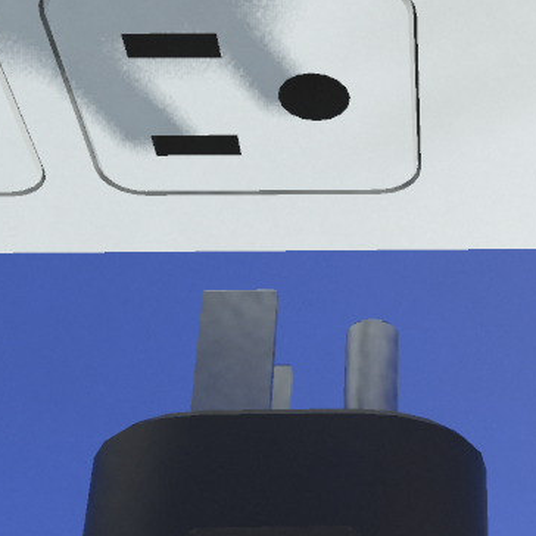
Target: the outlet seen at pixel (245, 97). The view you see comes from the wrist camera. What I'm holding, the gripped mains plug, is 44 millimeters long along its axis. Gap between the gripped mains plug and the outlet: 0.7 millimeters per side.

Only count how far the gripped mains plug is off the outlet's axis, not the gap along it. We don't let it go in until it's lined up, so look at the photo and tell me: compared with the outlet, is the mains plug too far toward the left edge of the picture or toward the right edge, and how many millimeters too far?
Toward the right edge, 7 mm

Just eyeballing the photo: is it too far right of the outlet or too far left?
It's too far right.

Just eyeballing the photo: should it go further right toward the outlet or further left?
It should go further left.

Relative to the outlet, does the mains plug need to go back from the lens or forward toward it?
Forward toward the lens, 15 mm.
